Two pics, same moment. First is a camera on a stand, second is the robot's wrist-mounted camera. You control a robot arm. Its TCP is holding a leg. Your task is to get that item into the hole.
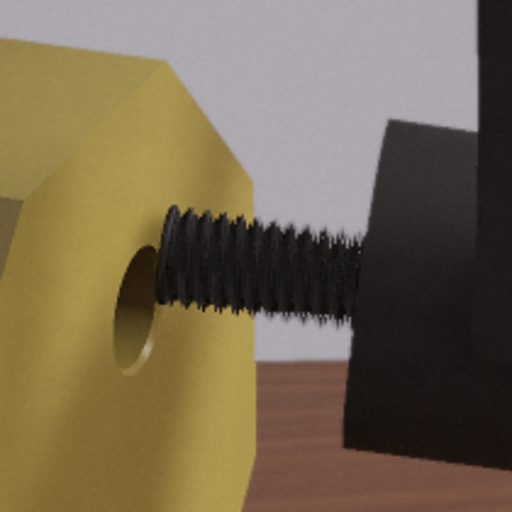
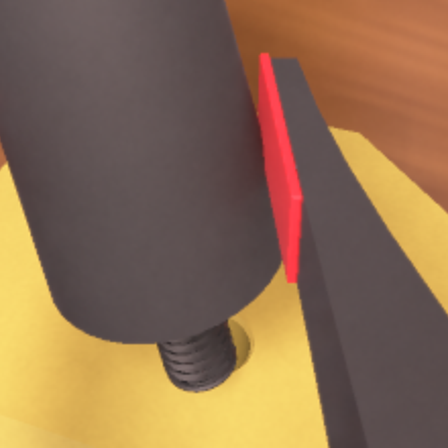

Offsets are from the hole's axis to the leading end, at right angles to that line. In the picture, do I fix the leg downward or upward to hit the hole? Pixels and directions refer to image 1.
Fix it downward in the picture.
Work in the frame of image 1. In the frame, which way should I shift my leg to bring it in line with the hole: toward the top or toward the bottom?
bottom
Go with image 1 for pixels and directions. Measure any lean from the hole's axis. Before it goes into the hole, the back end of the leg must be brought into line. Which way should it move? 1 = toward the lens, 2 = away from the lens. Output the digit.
1
